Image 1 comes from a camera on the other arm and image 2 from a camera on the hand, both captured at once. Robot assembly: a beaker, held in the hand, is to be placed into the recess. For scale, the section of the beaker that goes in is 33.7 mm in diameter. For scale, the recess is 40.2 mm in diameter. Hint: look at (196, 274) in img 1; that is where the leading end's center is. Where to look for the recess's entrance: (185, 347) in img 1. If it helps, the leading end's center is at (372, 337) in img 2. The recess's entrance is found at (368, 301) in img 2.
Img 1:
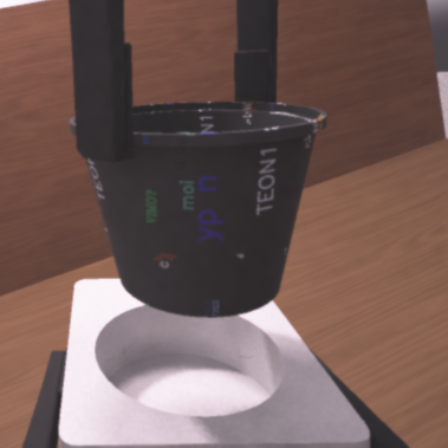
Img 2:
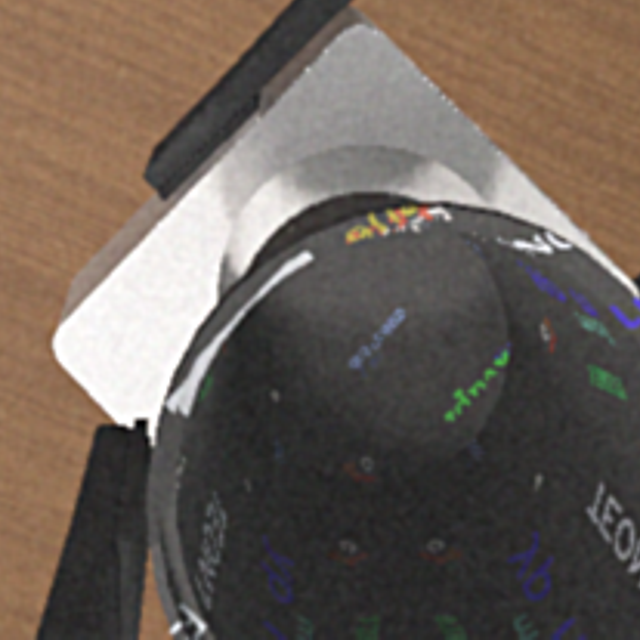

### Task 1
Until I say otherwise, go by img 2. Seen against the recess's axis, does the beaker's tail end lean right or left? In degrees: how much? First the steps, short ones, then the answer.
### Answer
Leading end at (372, 337)
30 mm back along its center line: (424, 475)
If it were straight, that would be at (416, 475)
The difference has a component of 8.2 px right
At about 10.75 px/mm, that's 8.2 / 10.75 = 0.8 mm
Its tail end leans asin(0.8 / 30) = 2° that way, so its leading end points left
=> right, 2 degrees

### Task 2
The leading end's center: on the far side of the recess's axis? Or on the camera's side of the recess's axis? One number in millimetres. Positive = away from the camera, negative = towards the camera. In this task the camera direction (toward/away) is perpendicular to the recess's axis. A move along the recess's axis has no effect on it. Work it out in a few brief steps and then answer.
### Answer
Img 2: leading end at (372, 337), recess at (368, 301)
Img 1: leading end at (196, 274), recess at (185, 347)
Let g be the gap along the axis, d the offset away from img 2's camera, and s the offset to the right in img 2
s ≈ -1.0 mm
In img 2 it looks 3.8 mm out along the axis: 0.37 g + 0.93 d + 0.01 s = 3.8
In img 1 it looks 14.2 mm out along the axis: 0.85 g + 0.16 d - 0.5 s = 14.2
Solving: g = 16.6 mm, d = -2.5 mm
=> -2.5
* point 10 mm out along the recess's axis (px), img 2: (379, 333)
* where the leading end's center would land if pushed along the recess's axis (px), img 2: (354, 283)
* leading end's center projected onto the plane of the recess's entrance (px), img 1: (198, 348)
